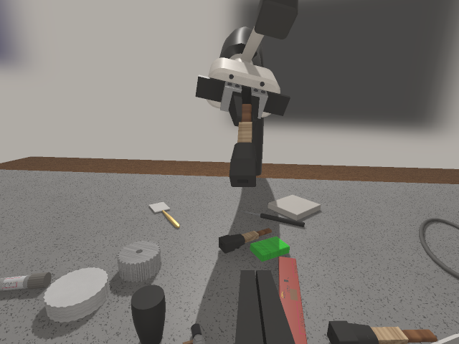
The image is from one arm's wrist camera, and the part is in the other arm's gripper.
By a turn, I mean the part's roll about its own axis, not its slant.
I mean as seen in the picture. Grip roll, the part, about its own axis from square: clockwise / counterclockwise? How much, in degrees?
counterclockwise, 18.5 degrees

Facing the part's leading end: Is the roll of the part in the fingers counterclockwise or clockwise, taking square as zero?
counterclockwise

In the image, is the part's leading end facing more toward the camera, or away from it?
toward
